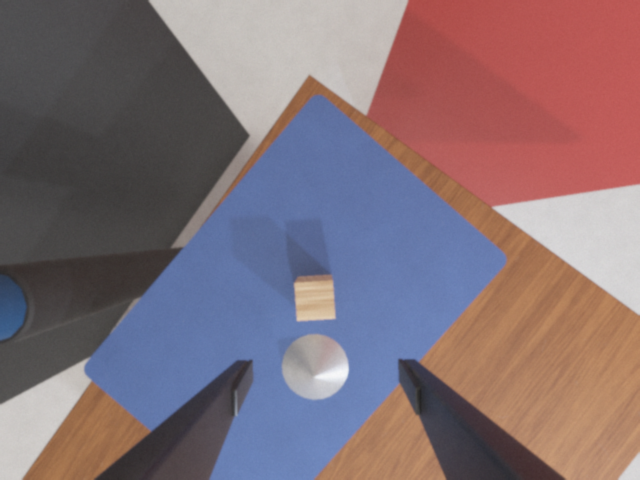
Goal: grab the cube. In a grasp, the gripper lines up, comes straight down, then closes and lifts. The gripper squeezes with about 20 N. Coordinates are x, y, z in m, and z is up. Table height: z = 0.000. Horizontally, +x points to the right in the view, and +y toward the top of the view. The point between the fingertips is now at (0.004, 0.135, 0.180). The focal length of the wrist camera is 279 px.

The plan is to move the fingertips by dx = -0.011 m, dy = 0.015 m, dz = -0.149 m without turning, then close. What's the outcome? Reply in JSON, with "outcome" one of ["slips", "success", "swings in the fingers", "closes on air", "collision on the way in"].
{"outcome": "success"}

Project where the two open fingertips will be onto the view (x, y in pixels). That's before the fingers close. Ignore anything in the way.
(278, 285) and (349, 285)
